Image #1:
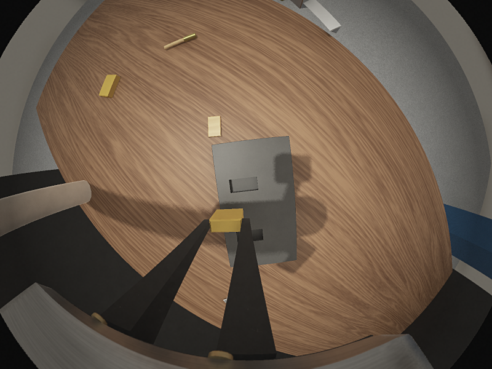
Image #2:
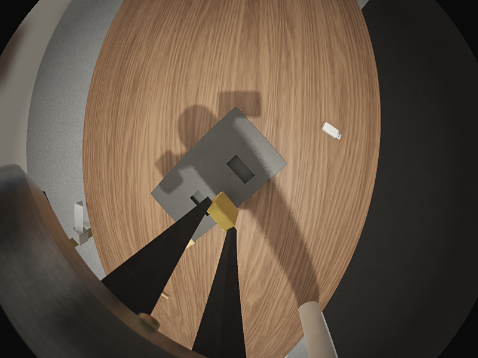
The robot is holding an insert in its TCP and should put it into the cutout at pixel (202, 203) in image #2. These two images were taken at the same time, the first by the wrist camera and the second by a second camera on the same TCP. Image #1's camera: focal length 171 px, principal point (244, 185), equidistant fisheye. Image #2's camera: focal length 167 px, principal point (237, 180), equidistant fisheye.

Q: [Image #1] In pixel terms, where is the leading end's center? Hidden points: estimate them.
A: (230, 214)

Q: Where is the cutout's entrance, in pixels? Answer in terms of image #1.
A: (243, 184)

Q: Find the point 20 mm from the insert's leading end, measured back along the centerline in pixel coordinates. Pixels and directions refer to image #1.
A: (228, 219)

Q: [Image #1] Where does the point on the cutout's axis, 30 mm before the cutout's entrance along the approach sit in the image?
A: (242, 189)

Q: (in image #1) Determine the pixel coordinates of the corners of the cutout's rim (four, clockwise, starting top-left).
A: (228, 179), (256, 176), (258, 189), (230, 193)

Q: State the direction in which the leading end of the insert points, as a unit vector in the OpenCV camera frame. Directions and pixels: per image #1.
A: [0.02, -0.10, 0.99]

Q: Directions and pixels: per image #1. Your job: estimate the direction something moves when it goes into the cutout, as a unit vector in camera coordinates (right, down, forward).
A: [0.03, -0.14, 0.99]

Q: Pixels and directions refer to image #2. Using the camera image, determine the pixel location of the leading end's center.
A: (227, 203)

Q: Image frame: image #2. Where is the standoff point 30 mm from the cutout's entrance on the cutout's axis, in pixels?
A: (194, 212)

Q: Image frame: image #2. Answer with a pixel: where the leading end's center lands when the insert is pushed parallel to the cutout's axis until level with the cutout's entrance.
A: (228, 199)

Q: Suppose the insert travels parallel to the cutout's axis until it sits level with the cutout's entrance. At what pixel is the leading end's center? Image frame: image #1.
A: (231, 210)

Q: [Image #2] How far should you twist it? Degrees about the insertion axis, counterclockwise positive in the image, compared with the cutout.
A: +4

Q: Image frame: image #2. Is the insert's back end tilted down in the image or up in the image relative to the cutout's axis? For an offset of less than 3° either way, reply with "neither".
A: neither

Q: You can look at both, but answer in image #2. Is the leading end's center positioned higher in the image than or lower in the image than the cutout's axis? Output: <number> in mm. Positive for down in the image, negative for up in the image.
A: -5.7

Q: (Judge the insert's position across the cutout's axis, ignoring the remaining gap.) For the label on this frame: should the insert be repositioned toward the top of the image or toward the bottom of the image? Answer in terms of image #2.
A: Bottom

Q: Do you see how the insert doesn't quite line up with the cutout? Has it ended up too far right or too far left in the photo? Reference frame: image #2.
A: It's ended up too far right.

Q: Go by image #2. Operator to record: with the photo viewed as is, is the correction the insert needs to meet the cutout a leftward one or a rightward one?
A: Leftward

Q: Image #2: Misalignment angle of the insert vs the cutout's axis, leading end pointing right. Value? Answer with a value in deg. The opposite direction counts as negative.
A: 2
